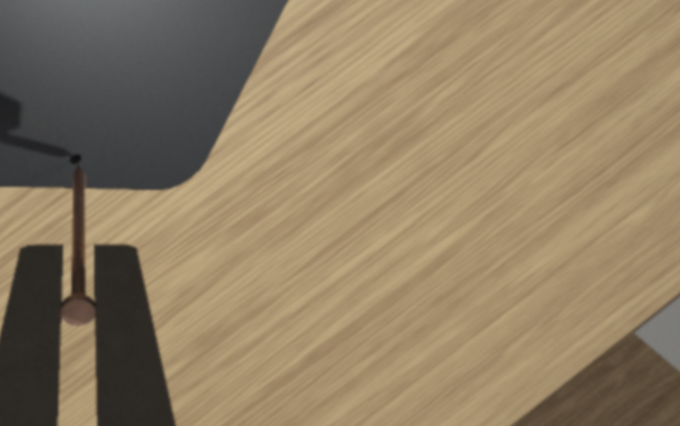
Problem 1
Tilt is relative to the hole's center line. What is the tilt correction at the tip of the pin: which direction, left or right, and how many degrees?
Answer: Left, 16°
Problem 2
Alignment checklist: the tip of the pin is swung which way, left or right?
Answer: right
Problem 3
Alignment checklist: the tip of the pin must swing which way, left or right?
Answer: left
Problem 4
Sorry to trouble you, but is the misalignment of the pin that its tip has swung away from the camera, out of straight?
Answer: Yes
